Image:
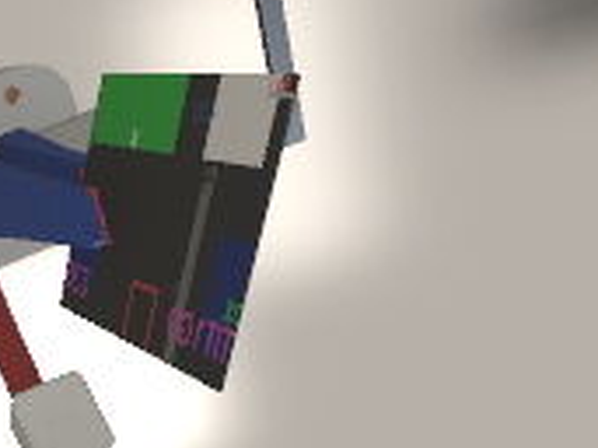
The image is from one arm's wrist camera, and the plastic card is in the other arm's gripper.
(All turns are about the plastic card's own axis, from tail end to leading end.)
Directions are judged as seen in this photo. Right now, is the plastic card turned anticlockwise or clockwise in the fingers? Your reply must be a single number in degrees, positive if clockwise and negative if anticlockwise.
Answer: 30
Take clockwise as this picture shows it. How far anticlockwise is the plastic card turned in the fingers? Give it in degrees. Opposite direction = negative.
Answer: -30
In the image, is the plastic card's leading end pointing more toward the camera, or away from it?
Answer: toward
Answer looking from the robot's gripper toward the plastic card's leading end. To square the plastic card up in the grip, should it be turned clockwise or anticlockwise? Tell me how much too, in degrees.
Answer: 30 degrees clockwise
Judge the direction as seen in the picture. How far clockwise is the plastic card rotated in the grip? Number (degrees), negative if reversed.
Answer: 30
